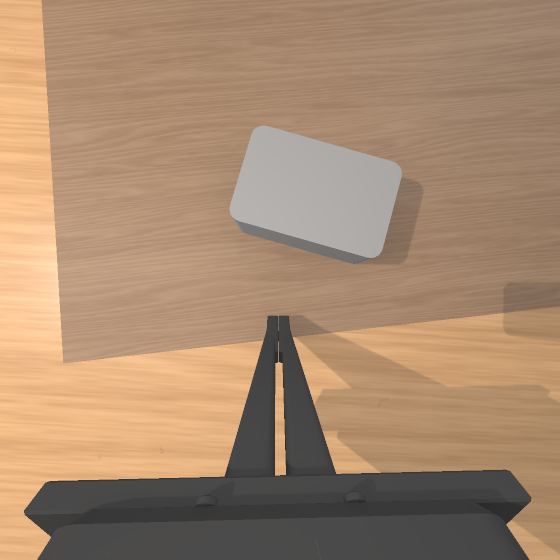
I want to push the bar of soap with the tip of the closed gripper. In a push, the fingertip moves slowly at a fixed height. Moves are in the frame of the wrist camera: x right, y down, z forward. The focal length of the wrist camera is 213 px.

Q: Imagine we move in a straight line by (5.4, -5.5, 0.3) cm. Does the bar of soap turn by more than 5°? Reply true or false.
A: true
